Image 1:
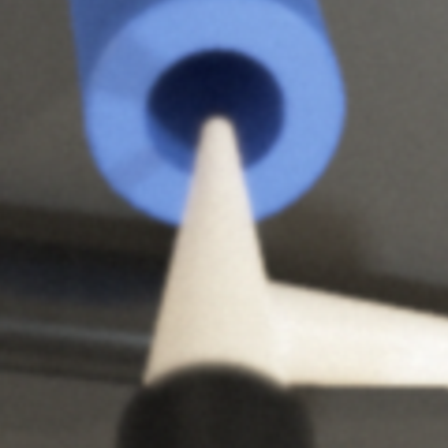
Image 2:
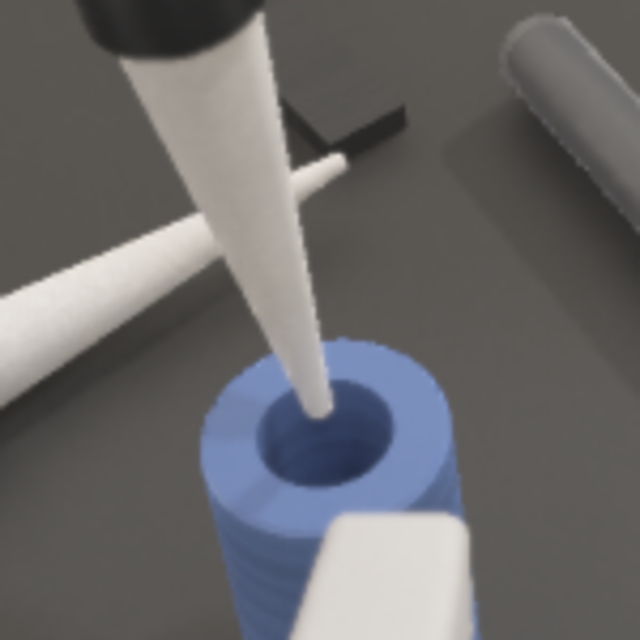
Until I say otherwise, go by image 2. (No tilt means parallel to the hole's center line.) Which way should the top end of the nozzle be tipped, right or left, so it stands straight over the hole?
It should be tipped right.

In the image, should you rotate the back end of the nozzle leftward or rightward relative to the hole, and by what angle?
Rightward, 5°
